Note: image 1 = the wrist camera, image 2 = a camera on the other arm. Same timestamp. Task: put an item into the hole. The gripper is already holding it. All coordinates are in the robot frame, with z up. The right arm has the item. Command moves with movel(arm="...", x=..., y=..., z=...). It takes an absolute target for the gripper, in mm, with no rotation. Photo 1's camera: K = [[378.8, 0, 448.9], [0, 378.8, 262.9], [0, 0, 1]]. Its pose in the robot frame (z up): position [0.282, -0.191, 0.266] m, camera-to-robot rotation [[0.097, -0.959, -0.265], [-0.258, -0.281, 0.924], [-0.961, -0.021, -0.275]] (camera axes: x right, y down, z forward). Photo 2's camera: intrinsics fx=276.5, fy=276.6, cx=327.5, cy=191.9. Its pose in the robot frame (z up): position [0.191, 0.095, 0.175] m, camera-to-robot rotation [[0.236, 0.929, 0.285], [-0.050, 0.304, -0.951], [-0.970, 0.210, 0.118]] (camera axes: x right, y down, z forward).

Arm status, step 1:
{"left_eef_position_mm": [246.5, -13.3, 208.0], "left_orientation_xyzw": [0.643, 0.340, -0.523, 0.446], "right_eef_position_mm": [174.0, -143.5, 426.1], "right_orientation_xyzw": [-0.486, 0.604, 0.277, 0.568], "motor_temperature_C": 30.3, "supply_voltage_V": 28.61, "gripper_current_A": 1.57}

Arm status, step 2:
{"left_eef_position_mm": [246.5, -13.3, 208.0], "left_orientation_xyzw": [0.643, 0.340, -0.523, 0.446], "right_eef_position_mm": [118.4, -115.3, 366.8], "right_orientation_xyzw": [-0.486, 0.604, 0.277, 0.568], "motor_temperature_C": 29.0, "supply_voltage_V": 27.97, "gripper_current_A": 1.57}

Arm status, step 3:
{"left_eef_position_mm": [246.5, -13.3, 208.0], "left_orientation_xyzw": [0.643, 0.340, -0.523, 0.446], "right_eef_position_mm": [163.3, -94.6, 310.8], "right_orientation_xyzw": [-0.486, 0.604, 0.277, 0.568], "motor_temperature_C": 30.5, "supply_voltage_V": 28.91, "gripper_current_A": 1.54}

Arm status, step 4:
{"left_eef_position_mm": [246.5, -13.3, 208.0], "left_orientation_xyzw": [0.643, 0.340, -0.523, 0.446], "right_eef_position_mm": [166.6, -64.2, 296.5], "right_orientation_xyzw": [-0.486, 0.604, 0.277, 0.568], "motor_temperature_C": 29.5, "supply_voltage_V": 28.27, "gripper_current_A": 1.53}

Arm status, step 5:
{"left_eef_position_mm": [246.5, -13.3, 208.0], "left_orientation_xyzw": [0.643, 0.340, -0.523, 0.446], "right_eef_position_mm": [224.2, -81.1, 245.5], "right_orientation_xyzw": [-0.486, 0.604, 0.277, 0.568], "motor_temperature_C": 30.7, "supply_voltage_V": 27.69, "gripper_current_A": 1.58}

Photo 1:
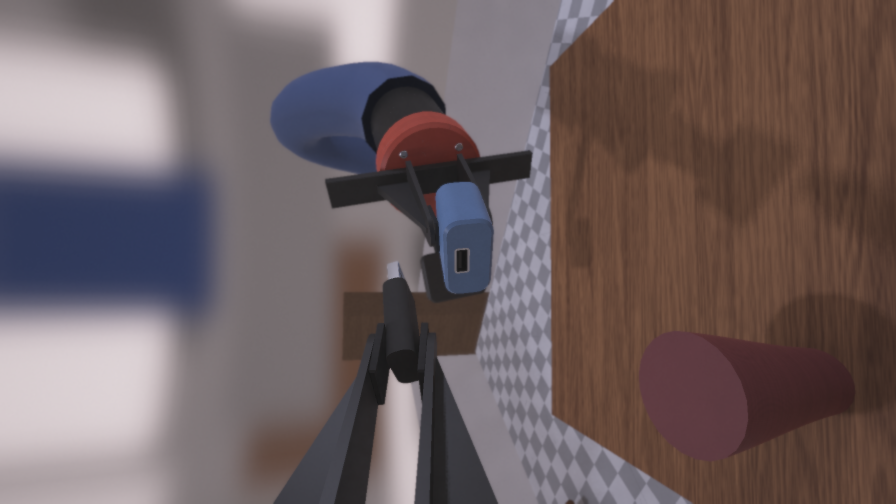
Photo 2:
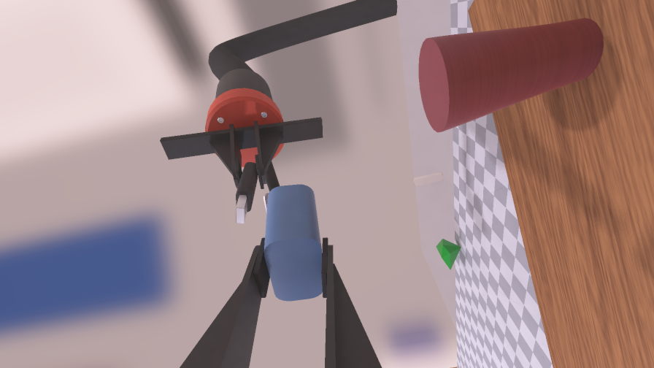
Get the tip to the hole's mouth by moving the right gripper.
movel(arm="right", x=226.2, y=-67.5, z=214.6)
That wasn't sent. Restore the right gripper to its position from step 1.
movel(arm="right", x=174.0, y=-143.5, z=426.1)
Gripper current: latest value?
1.58 A
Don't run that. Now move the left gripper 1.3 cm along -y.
movel(arm="left", x=246.5, y=-26.3, z=208.0)
